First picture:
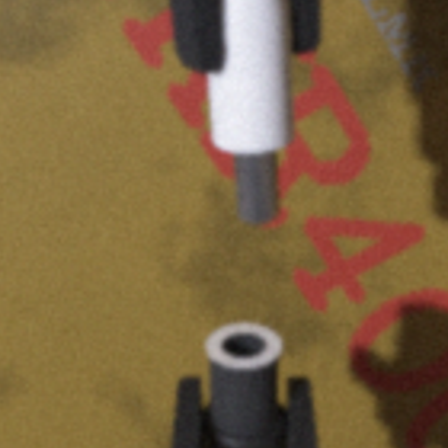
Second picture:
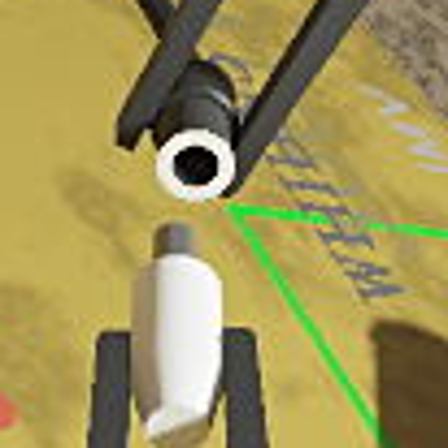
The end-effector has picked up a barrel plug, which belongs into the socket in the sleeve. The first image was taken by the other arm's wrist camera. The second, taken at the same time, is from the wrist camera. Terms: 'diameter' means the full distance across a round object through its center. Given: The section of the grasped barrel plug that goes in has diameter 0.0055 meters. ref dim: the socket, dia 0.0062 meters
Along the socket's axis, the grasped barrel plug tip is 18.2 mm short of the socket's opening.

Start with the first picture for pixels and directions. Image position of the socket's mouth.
[243, 345]
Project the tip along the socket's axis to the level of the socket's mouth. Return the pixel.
[258, 336]
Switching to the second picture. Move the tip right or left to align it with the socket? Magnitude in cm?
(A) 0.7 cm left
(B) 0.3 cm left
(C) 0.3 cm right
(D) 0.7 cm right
C
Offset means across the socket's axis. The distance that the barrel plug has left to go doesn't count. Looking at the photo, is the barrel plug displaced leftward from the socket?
Yes
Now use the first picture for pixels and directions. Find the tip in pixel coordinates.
[259, 219]
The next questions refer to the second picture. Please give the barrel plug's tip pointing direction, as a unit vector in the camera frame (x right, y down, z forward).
[0.01, -0.57, 0.82]
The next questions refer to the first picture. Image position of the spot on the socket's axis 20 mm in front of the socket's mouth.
[243, 215]
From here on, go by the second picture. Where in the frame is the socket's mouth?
[195, 165]
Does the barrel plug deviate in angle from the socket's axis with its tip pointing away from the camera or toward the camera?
Toward
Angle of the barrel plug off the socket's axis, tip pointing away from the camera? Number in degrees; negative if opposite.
-6
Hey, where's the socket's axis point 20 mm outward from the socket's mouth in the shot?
[198, 238]
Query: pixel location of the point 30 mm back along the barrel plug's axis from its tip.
[177, 399]
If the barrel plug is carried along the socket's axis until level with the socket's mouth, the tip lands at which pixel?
[174, 172]
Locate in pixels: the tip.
[174, 237]
